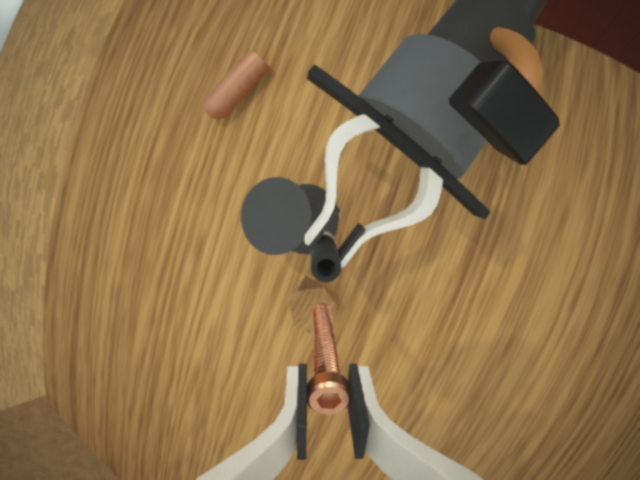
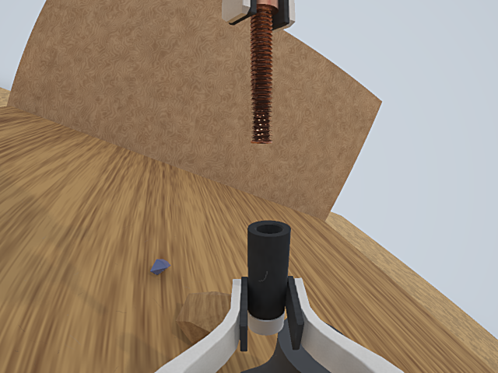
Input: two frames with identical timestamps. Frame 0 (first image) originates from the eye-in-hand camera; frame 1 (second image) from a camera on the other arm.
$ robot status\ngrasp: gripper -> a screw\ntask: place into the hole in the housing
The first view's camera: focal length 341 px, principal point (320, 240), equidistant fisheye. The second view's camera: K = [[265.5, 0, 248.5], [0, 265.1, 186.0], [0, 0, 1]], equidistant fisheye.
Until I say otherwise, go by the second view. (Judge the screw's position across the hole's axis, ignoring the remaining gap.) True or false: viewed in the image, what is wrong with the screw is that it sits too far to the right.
False
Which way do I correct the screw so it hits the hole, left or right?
right
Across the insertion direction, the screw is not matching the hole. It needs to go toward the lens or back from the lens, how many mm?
Toward the lens, 8 mm.
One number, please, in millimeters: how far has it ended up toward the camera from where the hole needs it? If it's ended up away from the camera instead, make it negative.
-8 mm
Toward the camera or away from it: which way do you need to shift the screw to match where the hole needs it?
Toward
